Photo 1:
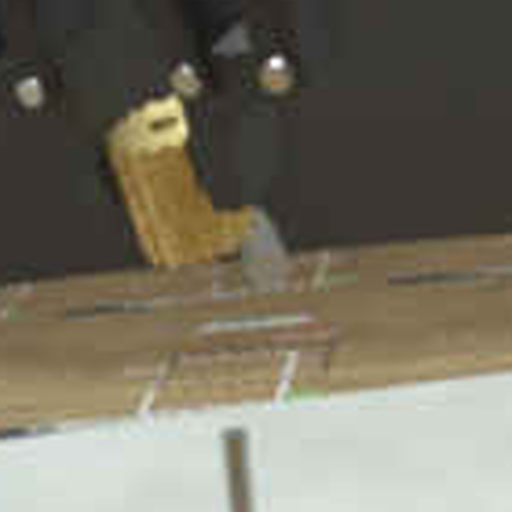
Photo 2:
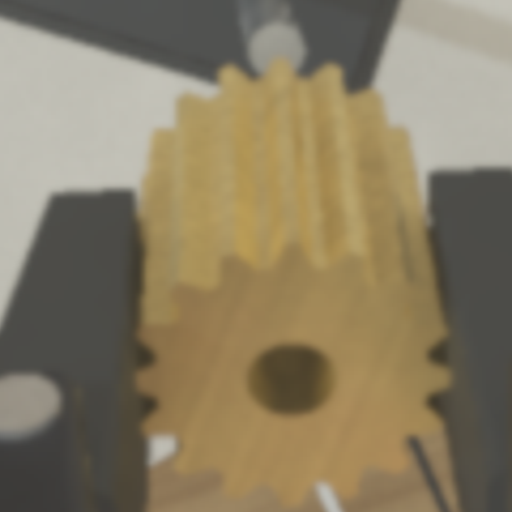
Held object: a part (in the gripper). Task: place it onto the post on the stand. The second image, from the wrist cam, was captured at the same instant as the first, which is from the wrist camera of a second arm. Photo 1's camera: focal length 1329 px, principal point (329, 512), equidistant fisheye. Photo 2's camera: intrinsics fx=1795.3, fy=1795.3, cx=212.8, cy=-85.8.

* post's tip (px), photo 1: (234, 433)
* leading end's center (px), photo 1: (200, 236)
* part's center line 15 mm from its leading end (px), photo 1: (176, 162)
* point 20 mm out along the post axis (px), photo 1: (225, 331)
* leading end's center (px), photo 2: (279, 178)
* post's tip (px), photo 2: (276, 51)
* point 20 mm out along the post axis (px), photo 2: (292, 98)
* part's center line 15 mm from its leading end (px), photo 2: (287, 303)
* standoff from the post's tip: 38 mm
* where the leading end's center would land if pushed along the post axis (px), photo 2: (253, 69)
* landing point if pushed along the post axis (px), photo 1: (219, 434)
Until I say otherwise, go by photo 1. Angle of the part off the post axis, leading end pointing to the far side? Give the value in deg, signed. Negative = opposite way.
+14
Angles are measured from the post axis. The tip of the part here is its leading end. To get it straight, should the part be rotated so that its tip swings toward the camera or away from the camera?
Toward the camera
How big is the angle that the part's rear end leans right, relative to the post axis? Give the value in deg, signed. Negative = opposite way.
-11
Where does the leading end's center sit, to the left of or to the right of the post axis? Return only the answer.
left
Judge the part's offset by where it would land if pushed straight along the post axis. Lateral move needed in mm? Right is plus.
3 mm
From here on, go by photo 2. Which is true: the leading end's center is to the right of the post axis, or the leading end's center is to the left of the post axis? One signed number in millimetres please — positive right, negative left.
-2
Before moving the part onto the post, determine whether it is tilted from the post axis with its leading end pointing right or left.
right
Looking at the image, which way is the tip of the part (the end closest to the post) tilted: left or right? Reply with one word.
right
